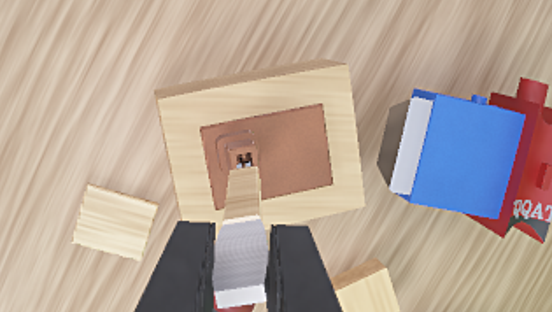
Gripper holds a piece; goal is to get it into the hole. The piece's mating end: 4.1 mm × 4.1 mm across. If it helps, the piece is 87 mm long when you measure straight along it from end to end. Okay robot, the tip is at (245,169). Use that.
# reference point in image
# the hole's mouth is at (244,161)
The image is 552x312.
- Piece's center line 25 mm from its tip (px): (244,192)
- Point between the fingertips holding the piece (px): (241,264)
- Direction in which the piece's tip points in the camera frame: [-0.01, -0.29, 0.96]
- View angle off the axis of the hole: 17°
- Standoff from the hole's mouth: 6 mm
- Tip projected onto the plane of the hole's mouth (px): (241,165)
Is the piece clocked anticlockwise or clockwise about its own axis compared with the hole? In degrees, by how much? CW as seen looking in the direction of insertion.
Unclear from this view: somewhere between 20° clockwise and 11° anticlockwise. I'd look again from closer, or from another side.
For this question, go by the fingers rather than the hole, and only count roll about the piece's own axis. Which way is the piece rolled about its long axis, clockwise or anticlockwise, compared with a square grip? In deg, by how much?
Can't tell exactly from this view: probably between 5° clockwise and 26° anticlockwise. I'd look again from closer, or from another side.
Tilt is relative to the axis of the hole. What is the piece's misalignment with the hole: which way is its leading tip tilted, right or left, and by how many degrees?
Right, 11 degrees
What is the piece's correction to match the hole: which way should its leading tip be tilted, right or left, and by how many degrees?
Left, 11 degrees
